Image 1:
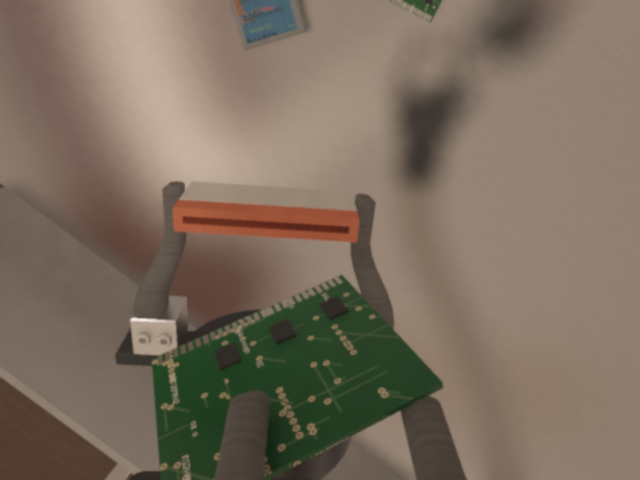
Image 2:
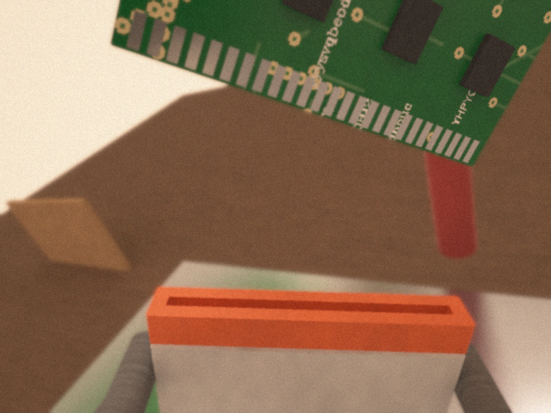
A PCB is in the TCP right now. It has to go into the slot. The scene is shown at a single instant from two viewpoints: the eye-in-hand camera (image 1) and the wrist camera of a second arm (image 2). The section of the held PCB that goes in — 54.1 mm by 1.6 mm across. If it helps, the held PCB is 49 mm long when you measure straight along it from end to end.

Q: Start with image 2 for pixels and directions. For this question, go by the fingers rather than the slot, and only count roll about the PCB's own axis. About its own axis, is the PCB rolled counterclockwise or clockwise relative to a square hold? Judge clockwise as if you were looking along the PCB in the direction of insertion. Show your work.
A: Across its leading end, its midline runs from (117, 46) to (465, 164)
Square in the fingers, that would run from (129, 41) to (499, 183)
So it's rolled about 18° counterclockwise
Answer: Counterclockwise

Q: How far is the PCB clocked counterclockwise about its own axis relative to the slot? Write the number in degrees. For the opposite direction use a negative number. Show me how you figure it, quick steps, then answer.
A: Across its leading end, its midline runs from (117, 46) to (465, 164)
Matched to the slot, that would run from (131, 41) to (502, 185)
So it's rolled about 20° counterclockwise
Answer: 20

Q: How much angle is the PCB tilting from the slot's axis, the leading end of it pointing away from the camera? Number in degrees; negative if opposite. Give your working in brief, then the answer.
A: If it were straight, the PCB would be seen about 76° from end-on
It's seen about 84° from end-on
Its back end leans 84 - 76 = 8° farther from the camera, so its leading end points closer to the camera
Answer: -8

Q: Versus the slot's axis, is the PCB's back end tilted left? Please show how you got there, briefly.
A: Leading end at (329, 118)
10 mm back along its center line: (361, 41)
If it were straight, that would be at (336, 35)
The difference has a component of 26.1 px right
At about 8.35 px/mm, that's 26.1 / 8.35 = 3.1 mm
Its back end leans asin(3.1 / 10) = 18° that way, so its leading end points left
Answer: No

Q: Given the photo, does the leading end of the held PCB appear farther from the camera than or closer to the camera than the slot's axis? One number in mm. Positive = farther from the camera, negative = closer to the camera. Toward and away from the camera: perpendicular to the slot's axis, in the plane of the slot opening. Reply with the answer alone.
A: -9.6
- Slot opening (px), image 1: (266, 225)
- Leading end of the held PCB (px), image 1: (251, 316)
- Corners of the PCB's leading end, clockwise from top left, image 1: (154, 357), (339, 275), (340, 279), (156, 361)
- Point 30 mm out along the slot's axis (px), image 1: (258, 268)
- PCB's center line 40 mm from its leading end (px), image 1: (298, 419)
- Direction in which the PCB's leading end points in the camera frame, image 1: [-0.35, -0.36, 0.87]
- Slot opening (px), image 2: (309, 305)
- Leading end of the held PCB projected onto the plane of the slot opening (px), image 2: (309, 342)
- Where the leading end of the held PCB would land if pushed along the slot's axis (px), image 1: (263, 250)

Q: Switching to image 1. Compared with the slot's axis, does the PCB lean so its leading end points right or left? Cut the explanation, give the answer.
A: Left

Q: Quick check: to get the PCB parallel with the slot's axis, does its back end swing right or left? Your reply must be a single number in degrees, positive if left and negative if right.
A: 18
